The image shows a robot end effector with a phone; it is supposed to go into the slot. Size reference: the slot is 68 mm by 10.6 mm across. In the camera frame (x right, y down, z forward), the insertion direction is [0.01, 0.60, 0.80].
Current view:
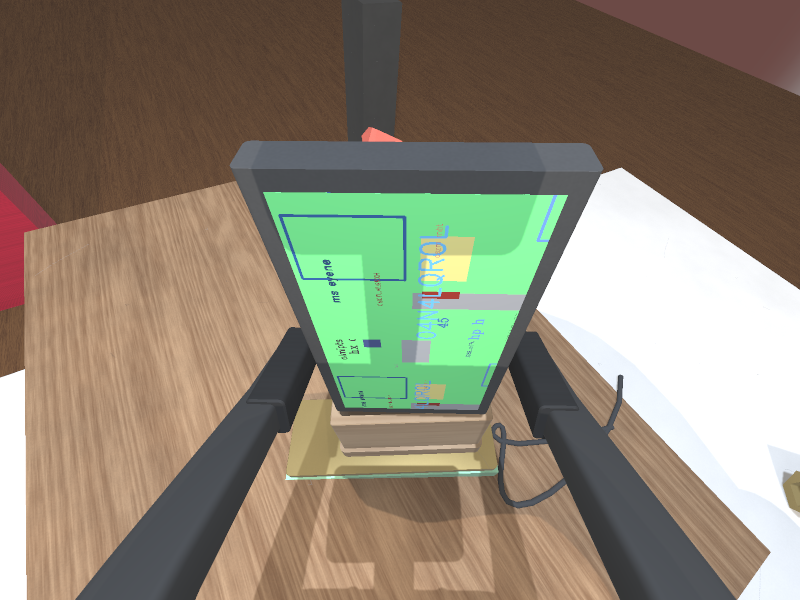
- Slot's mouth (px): [411, 402]
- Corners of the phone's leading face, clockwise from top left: [338, 390], [484, 393], [486, 414], [335, 411]
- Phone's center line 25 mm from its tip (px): [411, 378]
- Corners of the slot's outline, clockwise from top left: [341, 394], [479, 389], [483, 411], [339, 416]
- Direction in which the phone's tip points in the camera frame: [0.00, 0.62, 0.78]
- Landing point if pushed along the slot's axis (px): [411, 409]

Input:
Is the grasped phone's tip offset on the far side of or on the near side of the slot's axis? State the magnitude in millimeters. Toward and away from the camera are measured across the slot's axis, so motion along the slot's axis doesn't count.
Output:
3 mm to the near side

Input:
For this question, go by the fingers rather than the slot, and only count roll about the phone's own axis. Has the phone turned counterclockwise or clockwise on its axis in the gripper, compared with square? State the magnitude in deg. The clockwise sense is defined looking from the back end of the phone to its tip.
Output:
0.0°

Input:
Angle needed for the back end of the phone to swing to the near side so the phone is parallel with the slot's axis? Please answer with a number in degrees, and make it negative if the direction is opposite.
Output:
1.6

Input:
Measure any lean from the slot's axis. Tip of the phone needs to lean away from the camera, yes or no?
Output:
Yes

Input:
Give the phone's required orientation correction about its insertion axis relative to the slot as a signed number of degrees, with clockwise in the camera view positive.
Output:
-3.1°

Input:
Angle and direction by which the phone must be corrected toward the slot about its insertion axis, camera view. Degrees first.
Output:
3.1° counterclockwise
